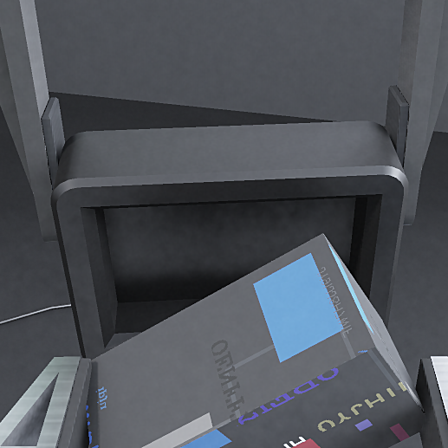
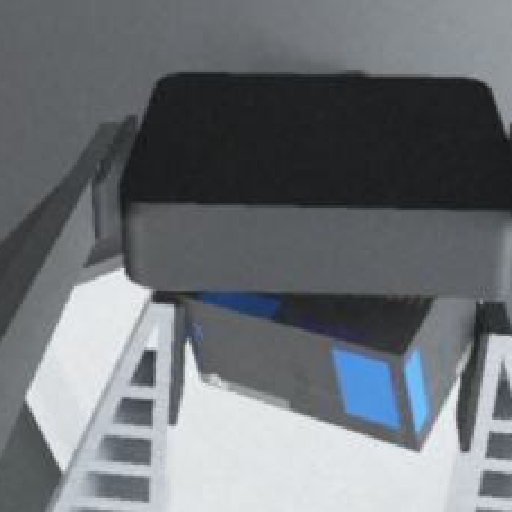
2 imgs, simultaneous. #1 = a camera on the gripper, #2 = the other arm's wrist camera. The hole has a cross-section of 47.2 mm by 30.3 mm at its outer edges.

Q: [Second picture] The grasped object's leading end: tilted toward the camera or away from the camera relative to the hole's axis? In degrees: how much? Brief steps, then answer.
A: Leading end at (319, 269)
20 mm back along its center line: (337, 351)
If it were straight, that would be at (318, 360)
The difference has a component of 7.2 px away from the camera
At about 3.54 px/mm, that's 7.2 / 3.54 = 2.0 mm
Its rear end leans asin(2.0 / 20) = 6° that way, so its leading end points toward the camera
Answer: toward, 6°

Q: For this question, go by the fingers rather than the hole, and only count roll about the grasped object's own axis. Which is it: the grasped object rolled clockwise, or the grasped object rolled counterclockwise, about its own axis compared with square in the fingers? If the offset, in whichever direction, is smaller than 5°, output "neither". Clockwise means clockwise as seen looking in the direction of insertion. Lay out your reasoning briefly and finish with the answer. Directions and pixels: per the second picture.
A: Across its leading end, its midline runs from (216, 245) to (437, 298)
Square in the fingers, that would run from (196, 283) to (446, 256)
So it's rolled about 27° counterclockwise
Answer: counterclockwise

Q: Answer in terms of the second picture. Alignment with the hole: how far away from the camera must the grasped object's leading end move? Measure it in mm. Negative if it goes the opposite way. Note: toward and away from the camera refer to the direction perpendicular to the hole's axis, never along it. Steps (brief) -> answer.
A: The second picture: leading end at (319, 269), hole at (320, 219)
The first picture: leading end at (239, 341), hole at (234, 276)
Let g be the gap along the axis, d the offset away from the second picture's camera, and s the offset to the right in the second picture
s ≈ 0.0 mm
In the second picture it looks 8.9 mm out along the axis: 0.85 g - 0.53 d = 8.9
In the first picture it looks 11.1 mm out along the axis: 0.67 g + 0.74 d + 0.03 s = 11.1
Solving: g = 12.7 mm, d = 3.5 mm
Answer: -3.5

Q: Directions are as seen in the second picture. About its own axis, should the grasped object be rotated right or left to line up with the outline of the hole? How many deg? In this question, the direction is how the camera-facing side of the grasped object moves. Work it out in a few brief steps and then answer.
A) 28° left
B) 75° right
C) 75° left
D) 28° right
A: Across its leading end, its midline runs from (216, 245) to (437, 298)
Matched to the hole, that would run from (196, 284) to (446, 254)
So it's rolled about 28° left
Answer: D

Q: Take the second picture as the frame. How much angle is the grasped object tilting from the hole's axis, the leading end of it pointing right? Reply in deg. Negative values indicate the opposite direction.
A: -10

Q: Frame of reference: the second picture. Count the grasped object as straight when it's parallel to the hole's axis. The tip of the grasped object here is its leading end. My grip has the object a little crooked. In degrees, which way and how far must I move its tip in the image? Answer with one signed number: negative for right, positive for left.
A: -10°

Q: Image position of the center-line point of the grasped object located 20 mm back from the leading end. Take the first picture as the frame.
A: (269, 443)

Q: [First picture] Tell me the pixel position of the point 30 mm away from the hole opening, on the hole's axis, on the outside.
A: (245, 409)

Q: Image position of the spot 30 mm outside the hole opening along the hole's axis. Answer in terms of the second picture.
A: (318, 360)

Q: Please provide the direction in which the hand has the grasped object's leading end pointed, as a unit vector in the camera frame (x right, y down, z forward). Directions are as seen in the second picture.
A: [-0.19, -0.86, -0.47]

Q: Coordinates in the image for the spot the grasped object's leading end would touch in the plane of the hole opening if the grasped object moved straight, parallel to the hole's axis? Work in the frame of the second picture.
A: (320, 208)

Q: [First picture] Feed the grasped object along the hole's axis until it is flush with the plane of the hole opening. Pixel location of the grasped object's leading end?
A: (234, 290)

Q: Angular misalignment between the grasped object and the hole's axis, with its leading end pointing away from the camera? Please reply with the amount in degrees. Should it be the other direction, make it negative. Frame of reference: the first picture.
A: -6
